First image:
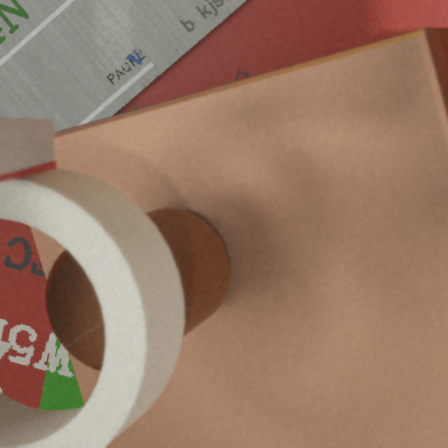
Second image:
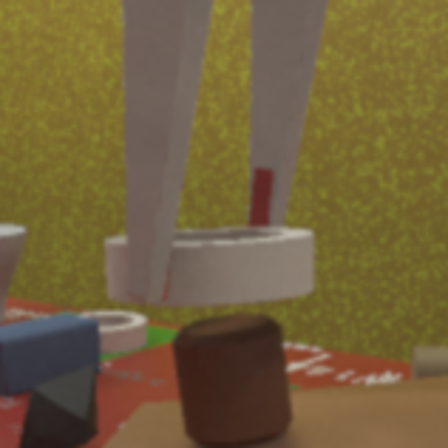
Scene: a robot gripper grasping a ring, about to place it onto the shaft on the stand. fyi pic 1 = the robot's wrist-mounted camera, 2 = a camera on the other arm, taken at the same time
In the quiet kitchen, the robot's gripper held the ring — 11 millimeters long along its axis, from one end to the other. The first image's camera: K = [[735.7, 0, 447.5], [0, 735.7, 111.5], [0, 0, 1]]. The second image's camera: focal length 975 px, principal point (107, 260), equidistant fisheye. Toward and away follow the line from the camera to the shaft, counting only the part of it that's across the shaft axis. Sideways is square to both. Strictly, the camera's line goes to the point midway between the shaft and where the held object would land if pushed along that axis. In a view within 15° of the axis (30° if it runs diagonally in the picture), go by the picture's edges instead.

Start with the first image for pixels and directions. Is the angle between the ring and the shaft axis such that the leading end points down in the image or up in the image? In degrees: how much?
1° down
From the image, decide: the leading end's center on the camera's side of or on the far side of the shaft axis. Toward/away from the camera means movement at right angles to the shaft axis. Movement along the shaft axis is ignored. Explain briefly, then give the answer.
The first image: leading end at (50, 308), shaft at (99, 310)
The second image: leading end at (210, 291), shaft at (225, 323)
Let g be the gap along the axis, d the offset away from the first image's camera, and s the offset downward in the first image
s ≈ -3.8 mm
In the first image it looks 5.3 mm out along the axis: 0.65 g + 0.76 d + 0.02 s = 5.3
In the second image it looks 6.8 mm out along the axis: 0.98 g - 0.01 d - 0.19 s = 6.8
Solving: g = 6.2 mm, d = 1.8 mm
Final answer: Far side
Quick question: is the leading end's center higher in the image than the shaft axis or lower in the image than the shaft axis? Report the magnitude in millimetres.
3.8 mm higher
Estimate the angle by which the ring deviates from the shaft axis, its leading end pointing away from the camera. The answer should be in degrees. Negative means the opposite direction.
6
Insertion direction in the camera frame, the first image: [0.18, -0.11, 0.98]
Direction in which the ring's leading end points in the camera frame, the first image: [0.10, -0.03, 0.99]
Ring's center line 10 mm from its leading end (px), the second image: (209, 241)
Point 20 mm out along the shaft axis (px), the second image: (210, 223)
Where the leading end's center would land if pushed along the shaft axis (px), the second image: (215, 321)
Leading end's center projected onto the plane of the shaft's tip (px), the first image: (78, 293)
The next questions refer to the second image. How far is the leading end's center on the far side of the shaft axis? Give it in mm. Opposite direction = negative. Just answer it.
3.8
